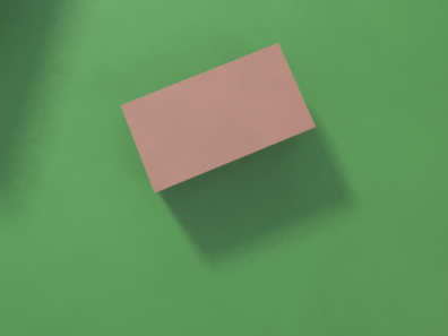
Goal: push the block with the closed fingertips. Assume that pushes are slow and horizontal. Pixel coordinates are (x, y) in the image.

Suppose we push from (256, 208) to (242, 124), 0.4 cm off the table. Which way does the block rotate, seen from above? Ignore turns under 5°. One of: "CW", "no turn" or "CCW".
CCW
